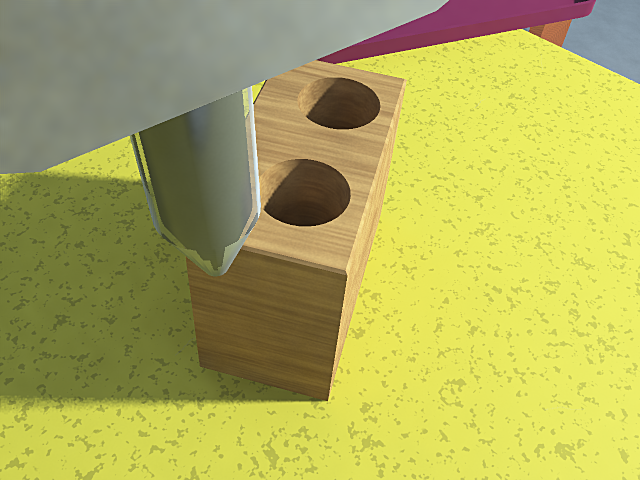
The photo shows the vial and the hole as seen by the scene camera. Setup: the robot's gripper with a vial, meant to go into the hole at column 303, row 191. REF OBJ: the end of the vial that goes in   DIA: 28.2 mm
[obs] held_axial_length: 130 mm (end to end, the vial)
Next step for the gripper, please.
Swing the vial's tail end 3° right, pivoting on its tip. Shift the vial 27 mm right and 35 mm away from the camera. Then slide it straight in.
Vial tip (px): (216, 266)
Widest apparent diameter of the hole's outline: 95 px
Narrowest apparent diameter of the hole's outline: 67 px
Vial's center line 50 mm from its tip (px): (194, 137)
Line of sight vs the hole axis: 45°
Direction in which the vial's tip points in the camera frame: [-0.02, 0.63, 0.78]
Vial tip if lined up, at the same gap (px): (304, 183)
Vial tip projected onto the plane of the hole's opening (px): (217, 274)
